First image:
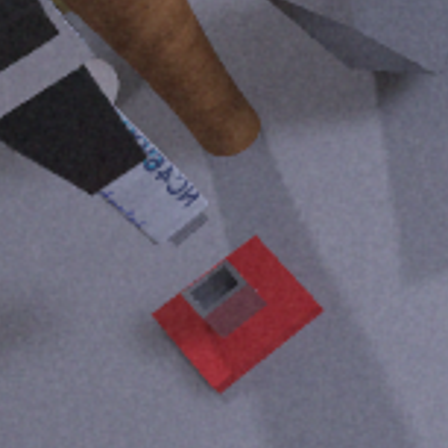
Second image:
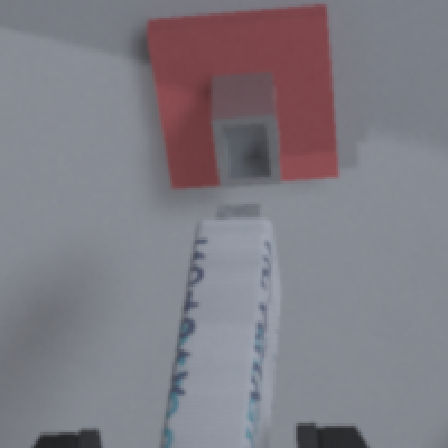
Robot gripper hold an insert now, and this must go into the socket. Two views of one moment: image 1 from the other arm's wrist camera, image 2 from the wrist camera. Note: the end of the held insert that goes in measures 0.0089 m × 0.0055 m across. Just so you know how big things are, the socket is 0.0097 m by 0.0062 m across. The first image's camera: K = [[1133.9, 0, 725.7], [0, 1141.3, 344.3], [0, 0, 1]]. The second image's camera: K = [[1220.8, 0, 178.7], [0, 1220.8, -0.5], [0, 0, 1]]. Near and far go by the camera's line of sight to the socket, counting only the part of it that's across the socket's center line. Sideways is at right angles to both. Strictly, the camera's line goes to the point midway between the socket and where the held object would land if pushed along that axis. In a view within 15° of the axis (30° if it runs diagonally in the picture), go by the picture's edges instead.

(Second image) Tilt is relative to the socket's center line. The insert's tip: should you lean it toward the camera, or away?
away
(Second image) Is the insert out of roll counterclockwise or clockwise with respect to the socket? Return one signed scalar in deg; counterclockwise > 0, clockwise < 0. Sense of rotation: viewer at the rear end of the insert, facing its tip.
+1
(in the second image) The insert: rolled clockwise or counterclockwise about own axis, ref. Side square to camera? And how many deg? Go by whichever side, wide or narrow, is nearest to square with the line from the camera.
counterclockwise, 12°
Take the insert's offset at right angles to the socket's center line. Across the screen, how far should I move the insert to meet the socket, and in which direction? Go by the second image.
0.7 mm to the right
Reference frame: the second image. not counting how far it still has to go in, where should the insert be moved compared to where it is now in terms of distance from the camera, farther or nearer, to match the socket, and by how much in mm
farther, 4.8 mm
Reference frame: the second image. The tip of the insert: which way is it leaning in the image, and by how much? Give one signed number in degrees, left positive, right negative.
-6°
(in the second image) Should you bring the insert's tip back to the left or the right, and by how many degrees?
The left, 6°
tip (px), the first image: x=186, y=226
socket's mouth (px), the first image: x=214, y=288
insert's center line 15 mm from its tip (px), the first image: x=144, y=186
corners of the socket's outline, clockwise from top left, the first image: x=189, y=293, x=224, y=266, x=239, y=283, x=204, y=310
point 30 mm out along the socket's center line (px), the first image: x=148, y=222
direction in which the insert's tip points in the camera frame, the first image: [0.14, 0.44, 0.89]
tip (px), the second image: x=243, y=228
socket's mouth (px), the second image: x=247, y=152
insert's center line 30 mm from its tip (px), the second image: x=219, y=428
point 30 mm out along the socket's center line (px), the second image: x=250, y=303
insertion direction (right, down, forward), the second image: [0.04, -0.52, 0.85]
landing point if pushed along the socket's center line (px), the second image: x=241, y=125
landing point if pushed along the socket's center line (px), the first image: x=231, y=274
